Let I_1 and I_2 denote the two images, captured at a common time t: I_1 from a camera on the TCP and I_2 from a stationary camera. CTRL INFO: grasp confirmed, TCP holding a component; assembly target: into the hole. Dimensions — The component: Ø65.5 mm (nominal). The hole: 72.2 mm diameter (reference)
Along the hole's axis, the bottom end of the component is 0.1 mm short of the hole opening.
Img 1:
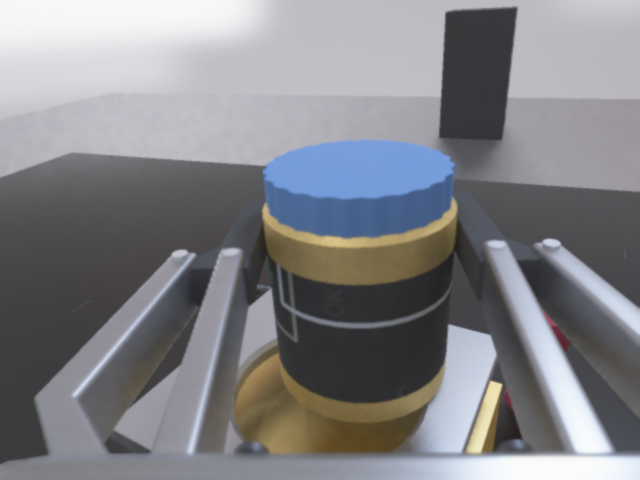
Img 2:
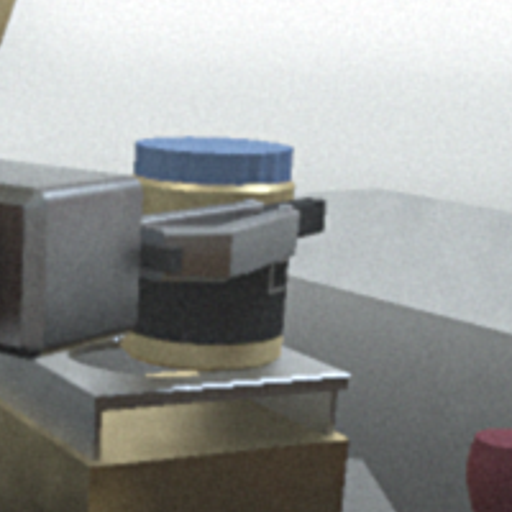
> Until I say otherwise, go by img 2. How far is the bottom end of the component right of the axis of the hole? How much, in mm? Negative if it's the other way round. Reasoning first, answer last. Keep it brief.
Lower end at x=200, y=353, hole at x=155, y=352
Gap along the axis ≈ 0.1 mm
Pushed straight in, it lands at x=200, y=353
Its miss has a component of 44.8 px right
Scale that way ≈ 2.45 px/mm
Offset = 44.8 / 2.45 = 18.3 mm
Answer: 18.3
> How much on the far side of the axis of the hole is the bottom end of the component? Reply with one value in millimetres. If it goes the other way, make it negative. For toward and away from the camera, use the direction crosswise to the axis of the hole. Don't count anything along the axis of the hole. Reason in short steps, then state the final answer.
Img 2: lower end at x=200, y=353, hole at x=155, y=352
Img 1: lower end at x=361, y=362, hole at x=327, y=385
Let g be the gap along the axis, d the offset away from img 2's camera, and s the offset to the right in img 2
s ≈ 18.3 mm
In img 2 it looks 0.8 mm out along the axis: 0.97 g + 0.23 d = 0.8
In img 1 it looks 14.5 mm across the axis (right is positive): -0.49 d + 0.87 s = 14.5
Solving: g = 0.1 mm, d = 2.9 mm
Answer: 2.9
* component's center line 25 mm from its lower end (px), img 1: x=360, y=311
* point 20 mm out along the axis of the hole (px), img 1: x=324, y=344
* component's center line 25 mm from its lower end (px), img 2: x=204, y=292
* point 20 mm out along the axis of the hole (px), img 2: x=158, y=304
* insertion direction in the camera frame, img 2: [-0.03, 0.94, 0.34]
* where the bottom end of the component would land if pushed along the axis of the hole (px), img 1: x=361, y=363
